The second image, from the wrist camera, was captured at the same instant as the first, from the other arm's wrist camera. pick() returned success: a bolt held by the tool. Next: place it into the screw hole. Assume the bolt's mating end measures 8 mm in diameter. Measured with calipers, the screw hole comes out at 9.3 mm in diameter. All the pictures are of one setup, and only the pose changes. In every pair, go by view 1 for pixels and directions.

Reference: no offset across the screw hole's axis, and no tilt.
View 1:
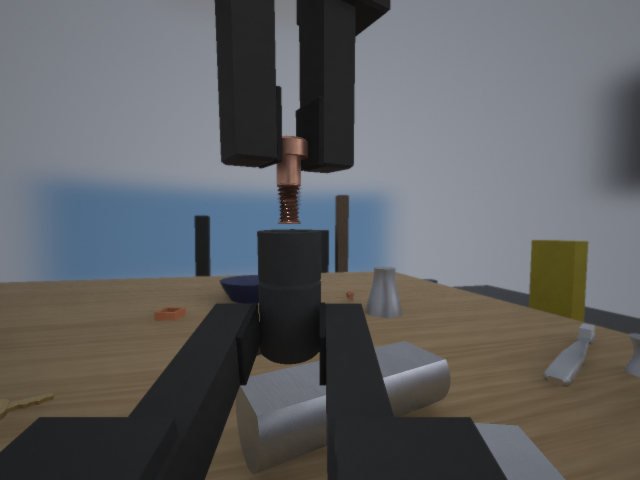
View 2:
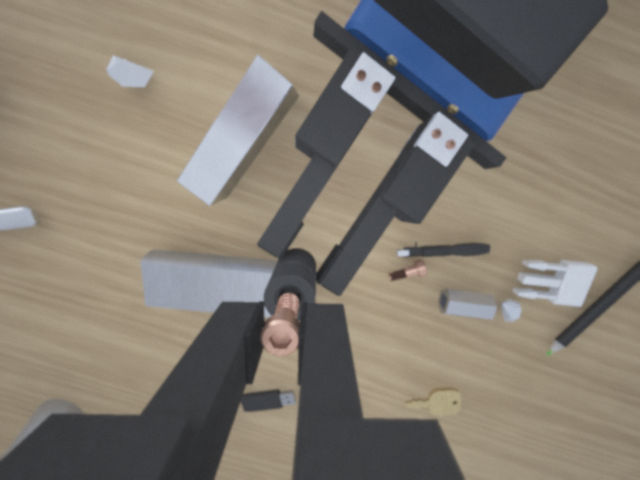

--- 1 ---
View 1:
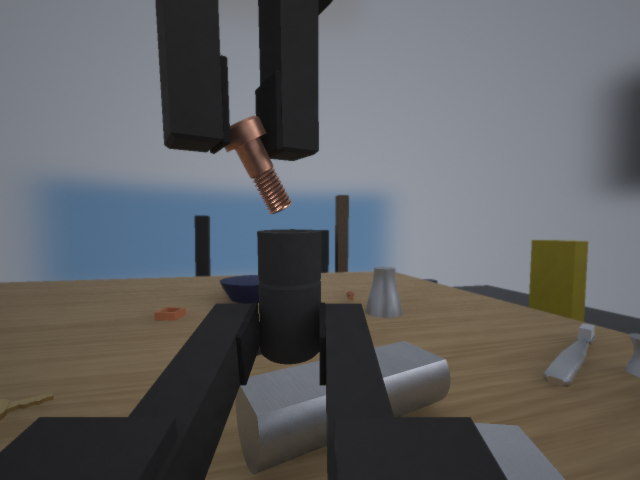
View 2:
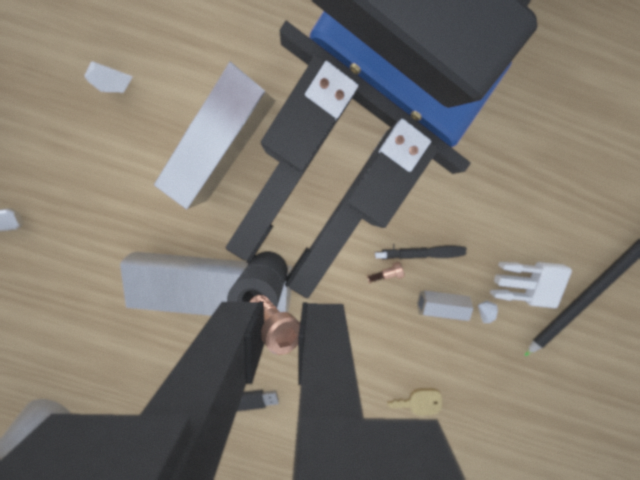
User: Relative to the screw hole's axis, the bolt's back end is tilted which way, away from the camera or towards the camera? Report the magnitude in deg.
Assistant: 14° towards

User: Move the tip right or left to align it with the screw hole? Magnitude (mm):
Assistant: 2.6 mm right
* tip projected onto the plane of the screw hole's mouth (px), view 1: (281, 232)
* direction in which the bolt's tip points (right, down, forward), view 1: [0.41, 0.83, 0.38]

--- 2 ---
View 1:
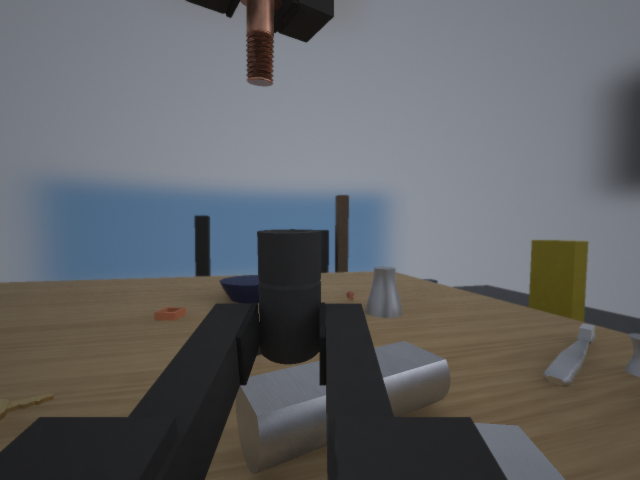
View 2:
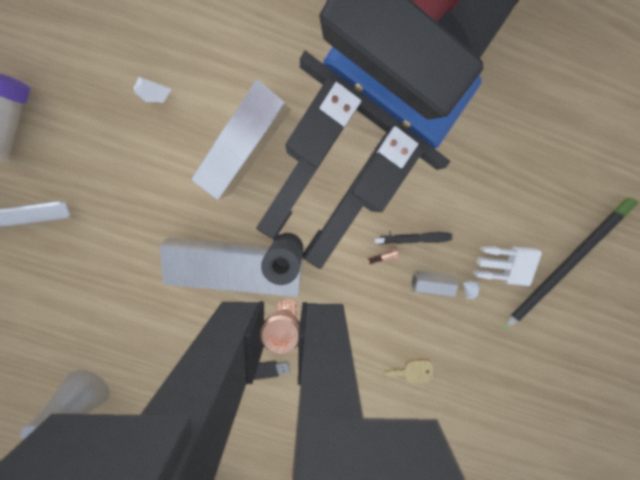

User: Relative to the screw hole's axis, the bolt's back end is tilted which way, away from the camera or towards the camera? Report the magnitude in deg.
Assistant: 8° towards

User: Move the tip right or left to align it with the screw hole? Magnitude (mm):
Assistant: 8.2 mm right
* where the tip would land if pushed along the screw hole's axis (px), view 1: (263, 231)
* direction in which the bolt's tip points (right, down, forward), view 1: [-0.06, 0.97, 0.25]

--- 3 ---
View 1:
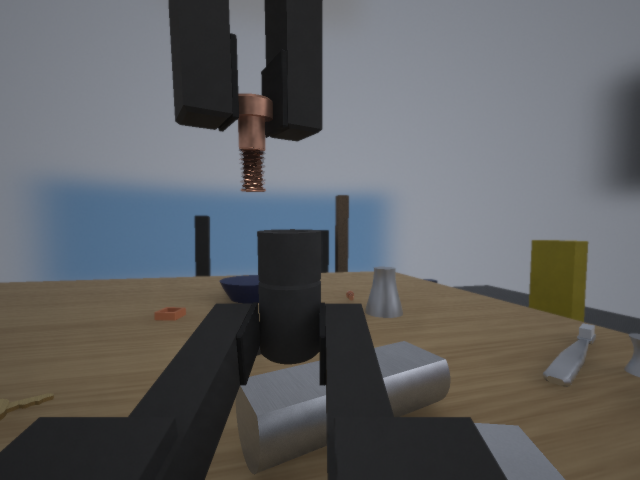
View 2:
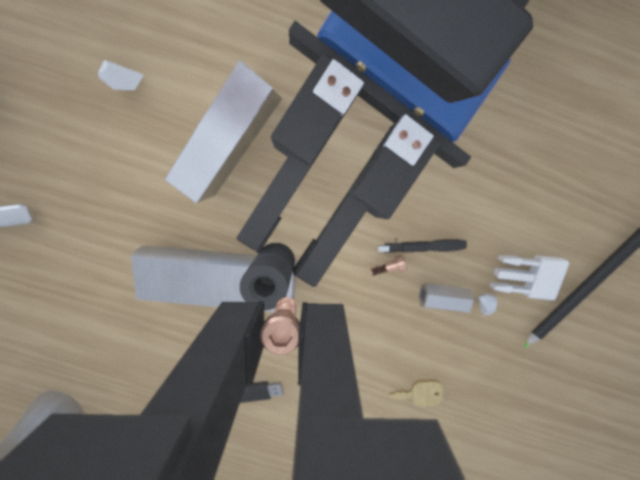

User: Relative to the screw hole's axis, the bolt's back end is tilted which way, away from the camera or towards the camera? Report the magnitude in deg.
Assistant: 7° towards

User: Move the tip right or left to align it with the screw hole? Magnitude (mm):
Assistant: 11.1 mm right
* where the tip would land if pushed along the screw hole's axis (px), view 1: (254, 231)
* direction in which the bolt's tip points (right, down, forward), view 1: [-0.03, 0.97, 0.23]
